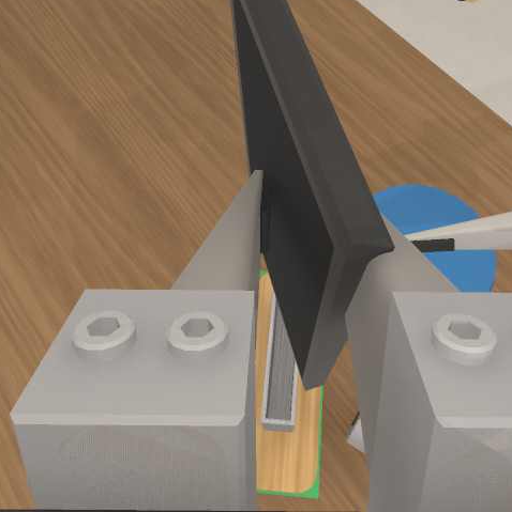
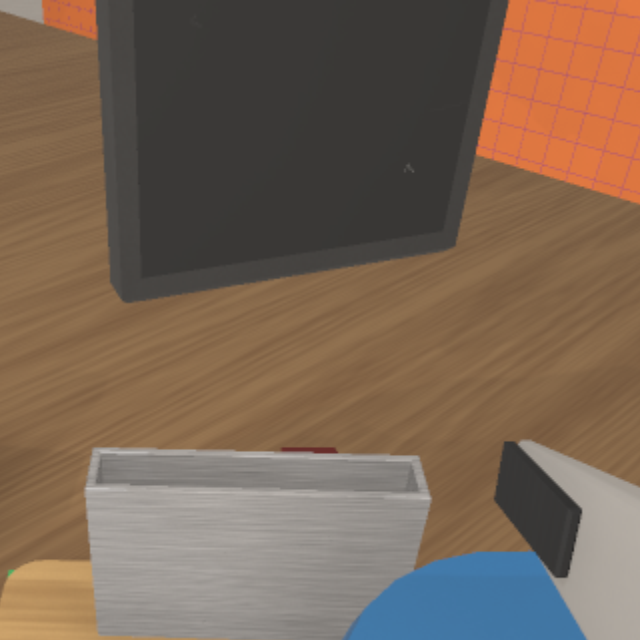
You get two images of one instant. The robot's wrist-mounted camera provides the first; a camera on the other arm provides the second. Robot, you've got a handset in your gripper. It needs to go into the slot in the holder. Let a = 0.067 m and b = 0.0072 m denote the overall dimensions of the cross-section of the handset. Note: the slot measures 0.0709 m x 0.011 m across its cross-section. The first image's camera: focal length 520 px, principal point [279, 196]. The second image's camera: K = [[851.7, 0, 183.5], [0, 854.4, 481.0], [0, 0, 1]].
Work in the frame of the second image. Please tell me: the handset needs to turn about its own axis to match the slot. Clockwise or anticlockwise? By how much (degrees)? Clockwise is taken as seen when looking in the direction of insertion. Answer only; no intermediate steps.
Clockwise, 22 degrees
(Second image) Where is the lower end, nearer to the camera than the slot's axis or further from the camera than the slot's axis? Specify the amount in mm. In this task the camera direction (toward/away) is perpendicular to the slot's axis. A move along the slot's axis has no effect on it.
0.0 mm
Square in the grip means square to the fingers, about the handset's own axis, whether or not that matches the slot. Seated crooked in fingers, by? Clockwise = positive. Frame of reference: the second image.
-17°
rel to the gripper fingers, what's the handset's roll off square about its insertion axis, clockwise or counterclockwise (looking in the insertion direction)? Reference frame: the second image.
counterclockwise
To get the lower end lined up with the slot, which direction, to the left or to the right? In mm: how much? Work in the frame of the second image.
Left, 3.2 mm
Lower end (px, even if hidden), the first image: [286, 302]
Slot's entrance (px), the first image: [284, 337]
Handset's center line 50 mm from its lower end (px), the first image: [288, 256]
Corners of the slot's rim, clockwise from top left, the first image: [279, 266], [301, 267], [290, 420], [265, 417]
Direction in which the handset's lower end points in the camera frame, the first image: [0.00, 0.46, 0.89]
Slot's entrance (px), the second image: [256, 471]
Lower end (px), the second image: [289, 271]
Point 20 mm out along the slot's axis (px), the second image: [262, 396]
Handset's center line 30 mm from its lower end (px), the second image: [304, 101]
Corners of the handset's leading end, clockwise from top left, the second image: [120, 292], [431, 242], [443, 251], [127, 303]
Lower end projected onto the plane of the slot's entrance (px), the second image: [270, 472]
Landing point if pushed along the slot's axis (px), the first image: [285, 331]
